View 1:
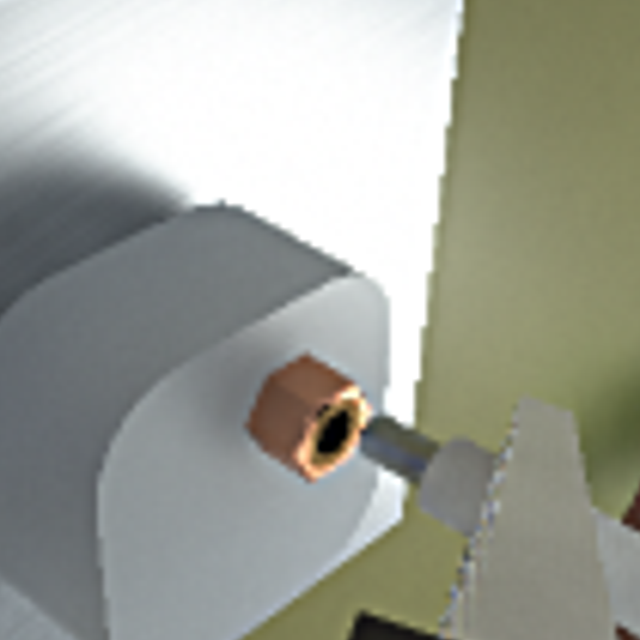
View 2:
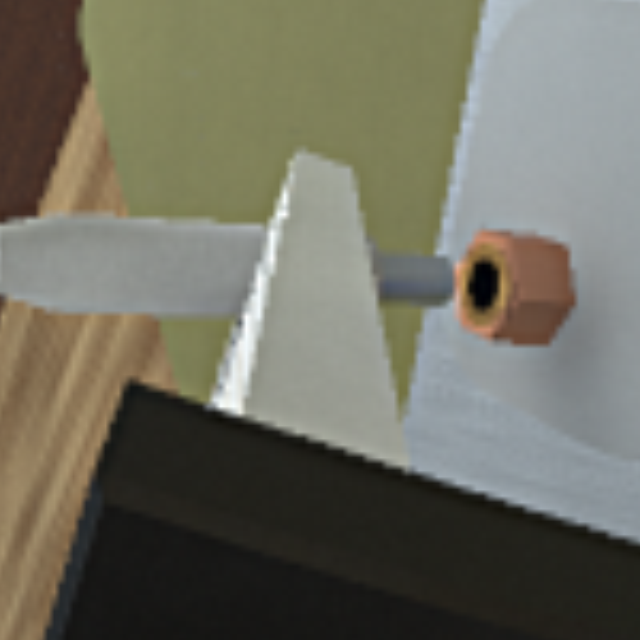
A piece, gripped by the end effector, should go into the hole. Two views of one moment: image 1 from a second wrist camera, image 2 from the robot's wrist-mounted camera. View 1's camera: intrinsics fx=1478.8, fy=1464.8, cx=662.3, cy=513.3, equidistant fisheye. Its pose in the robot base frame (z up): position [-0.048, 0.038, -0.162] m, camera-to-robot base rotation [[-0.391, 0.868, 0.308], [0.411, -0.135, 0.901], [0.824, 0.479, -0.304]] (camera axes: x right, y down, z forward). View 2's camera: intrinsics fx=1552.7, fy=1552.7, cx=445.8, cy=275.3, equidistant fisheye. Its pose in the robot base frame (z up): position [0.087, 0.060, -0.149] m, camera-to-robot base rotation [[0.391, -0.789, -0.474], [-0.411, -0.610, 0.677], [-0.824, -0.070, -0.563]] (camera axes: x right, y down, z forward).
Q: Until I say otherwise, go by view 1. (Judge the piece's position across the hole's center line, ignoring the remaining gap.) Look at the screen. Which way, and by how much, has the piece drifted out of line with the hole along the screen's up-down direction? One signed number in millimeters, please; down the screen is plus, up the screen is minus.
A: -2.2 mm
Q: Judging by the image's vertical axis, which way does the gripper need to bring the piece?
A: Down
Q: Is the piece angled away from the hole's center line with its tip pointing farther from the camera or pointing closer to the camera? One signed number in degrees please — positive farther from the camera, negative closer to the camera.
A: 1
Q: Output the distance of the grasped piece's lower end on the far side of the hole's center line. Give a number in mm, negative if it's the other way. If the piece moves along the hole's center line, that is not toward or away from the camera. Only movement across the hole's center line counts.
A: 1.5
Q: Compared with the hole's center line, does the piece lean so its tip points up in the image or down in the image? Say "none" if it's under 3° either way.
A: none
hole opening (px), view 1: [334, 433]
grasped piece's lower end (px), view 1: [369, 431]
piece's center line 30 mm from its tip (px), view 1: [588, 555]
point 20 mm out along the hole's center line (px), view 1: [472, 519]
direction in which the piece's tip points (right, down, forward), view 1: [-0.83, -0.45, 0.32]
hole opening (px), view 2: [483, 284]
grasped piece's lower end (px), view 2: [447, 281]
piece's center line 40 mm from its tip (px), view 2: [96, 264]
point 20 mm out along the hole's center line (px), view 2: [322, 271]
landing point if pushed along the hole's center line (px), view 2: [469, 283]
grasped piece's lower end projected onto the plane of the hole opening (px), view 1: [350, 420]
